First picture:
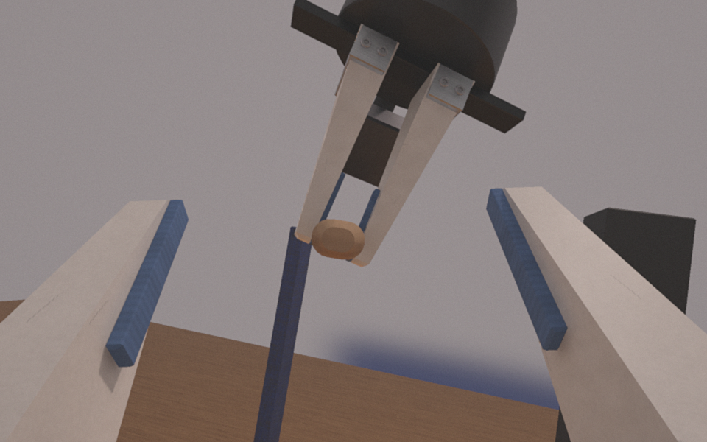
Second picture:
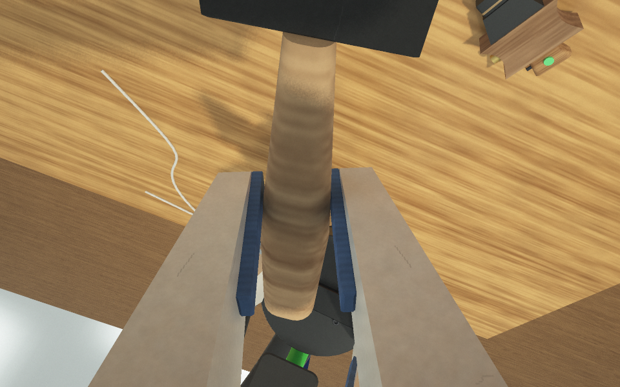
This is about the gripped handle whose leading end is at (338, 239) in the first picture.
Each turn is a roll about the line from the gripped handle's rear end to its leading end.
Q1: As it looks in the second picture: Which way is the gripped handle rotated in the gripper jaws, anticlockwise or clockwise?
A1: clockwise
